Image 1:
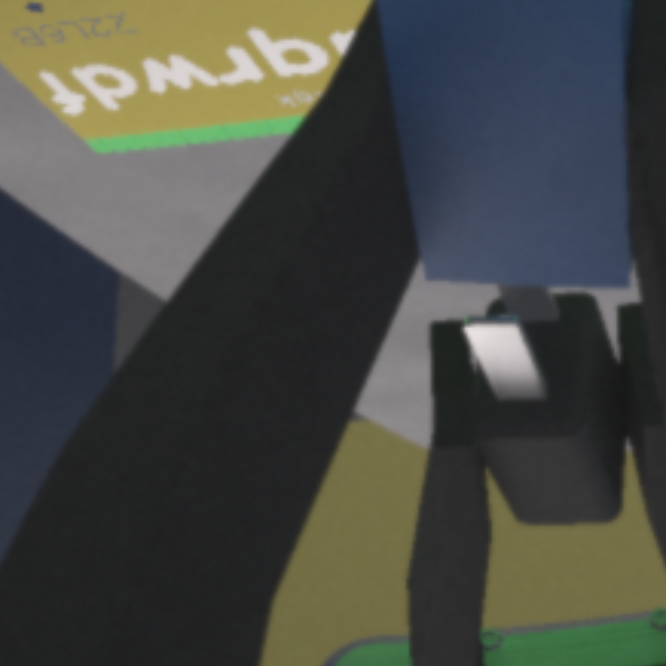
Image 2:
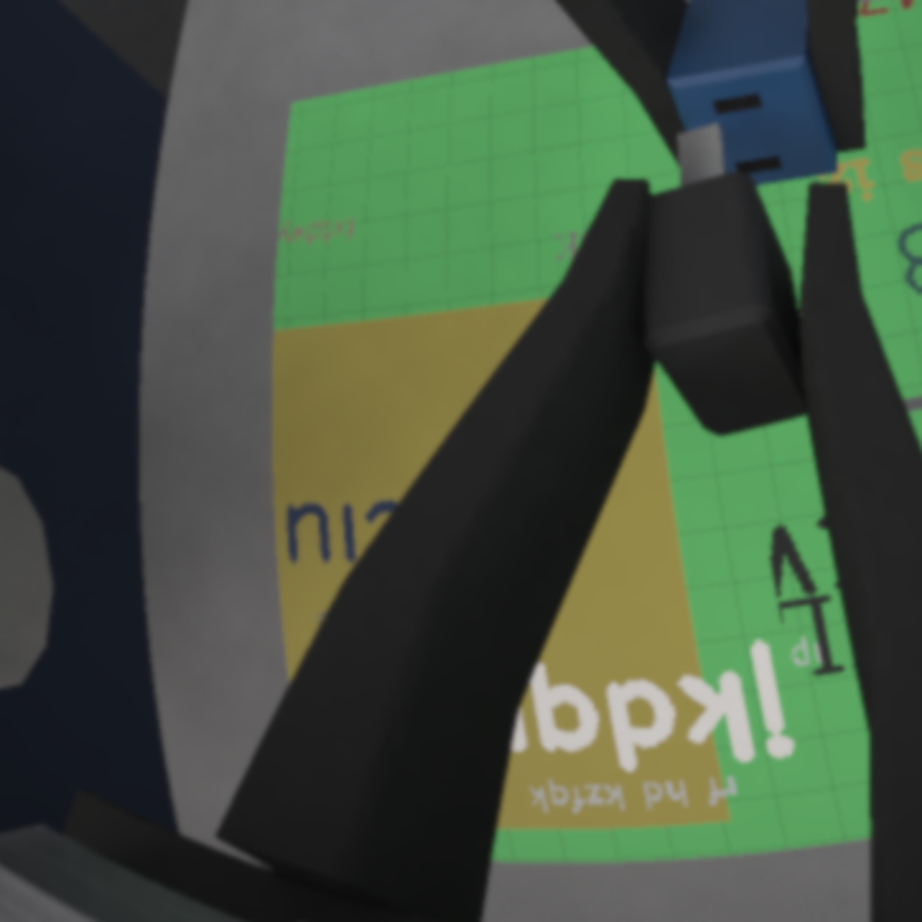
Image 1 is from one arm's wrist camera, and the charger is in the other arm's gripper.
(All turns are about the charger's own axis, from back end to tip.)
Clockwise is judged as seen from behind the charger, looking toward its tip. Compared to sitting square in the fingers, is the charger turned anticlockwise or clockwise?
anticlockwise

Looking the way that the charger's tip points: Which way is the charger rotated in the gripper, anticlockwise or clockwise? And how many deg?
anticlockwise, 13°
